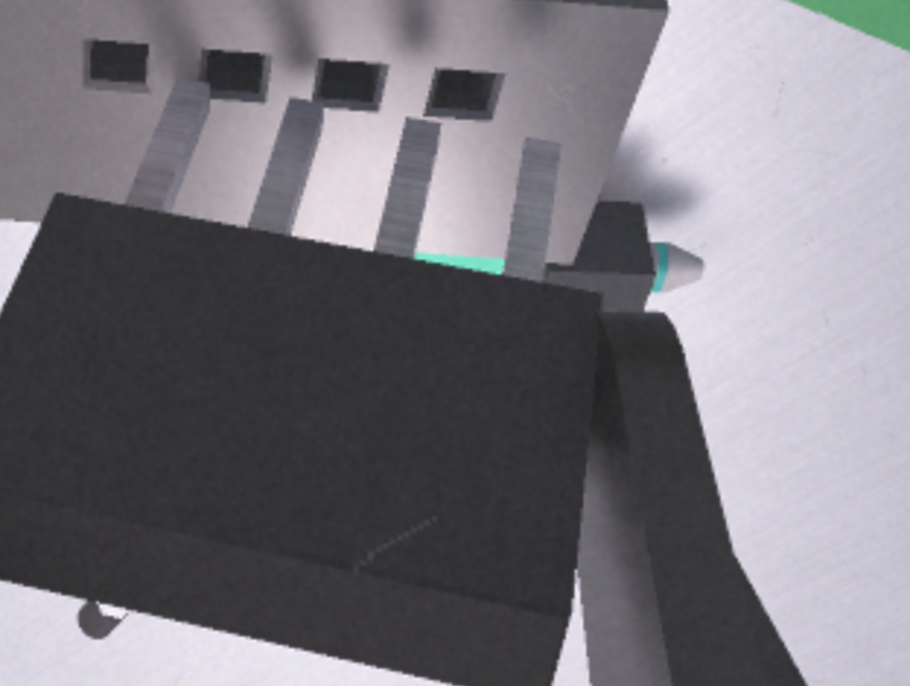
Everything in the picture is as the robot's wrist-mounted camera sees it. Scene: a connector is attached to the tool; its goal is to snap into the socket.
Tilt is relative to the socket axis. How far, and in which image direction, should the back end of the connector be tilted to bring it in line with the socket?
12° to the right

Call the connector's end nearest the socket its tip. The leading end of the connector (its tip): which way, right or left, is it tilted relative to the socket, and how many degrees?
Right, 12°

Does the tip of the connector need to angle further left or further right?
Further left

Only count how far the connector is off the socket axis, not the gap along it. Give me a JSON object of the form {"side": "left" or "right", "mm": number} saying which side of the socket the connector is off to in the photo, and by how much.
{"side": "right", "mm": 4.9}

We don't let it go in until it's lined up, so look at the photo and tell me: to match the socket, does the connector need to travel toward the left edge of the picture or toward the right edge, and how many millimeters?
Toward the left edge, 4.9 mm

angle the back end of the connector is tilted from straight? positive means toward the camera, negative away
+5°

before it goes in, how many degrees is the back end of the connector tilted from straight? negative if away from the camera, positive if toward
+5°

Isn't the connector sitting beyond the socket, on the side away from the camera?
Yes

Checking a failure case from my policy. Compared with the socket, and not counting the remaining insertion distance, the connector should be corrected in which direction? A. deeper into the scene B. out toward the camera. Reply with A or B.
B

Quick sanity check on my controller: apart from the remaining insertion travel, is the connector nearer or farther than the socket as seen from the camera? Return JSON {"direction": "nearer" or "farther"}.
{"direction": "farther"}

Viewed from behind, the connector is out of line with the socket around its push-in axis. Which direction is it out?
Counterclockwise

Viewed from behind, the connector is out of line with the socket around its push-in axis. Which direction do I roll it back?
Clockwise

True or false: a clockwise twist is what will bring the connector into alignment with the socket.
True
